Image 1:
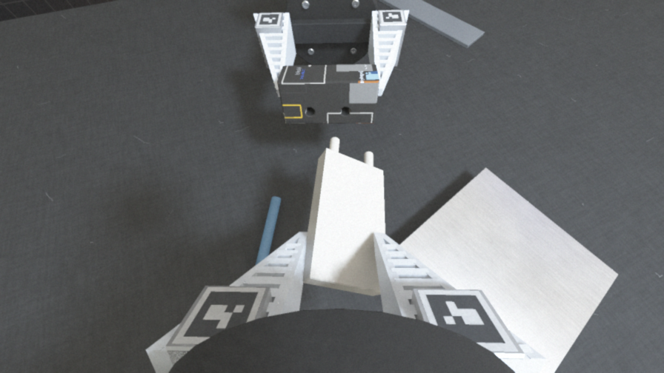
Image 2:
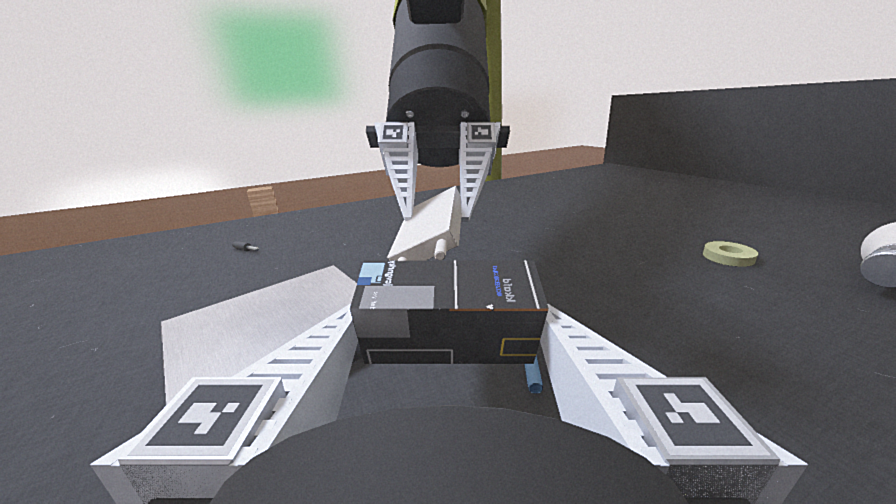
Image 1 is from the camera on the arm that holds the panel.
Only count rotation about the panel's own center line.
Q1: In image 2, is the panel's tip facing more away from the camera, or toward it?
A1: Toward

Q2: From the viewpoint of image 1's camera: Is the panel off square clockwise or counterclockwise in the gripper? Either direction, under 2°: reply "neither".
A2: Clockwise
